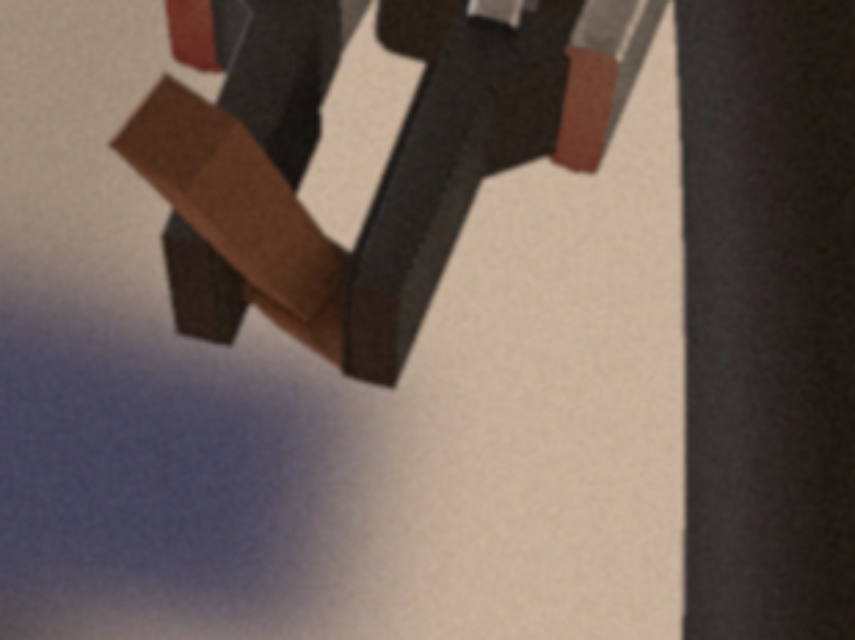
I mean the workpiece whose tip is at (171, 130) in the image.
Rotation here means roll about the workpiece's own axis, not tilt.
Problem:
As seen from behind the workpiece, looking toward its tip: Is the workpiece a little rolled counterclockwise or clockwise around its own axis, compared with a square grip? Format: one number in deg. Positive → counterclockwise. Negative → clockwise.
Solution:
+20

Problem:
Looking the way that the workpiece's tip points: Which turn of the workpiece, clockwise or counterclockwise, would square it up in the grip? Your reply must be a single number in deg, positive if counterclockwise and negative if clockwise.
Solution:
-20
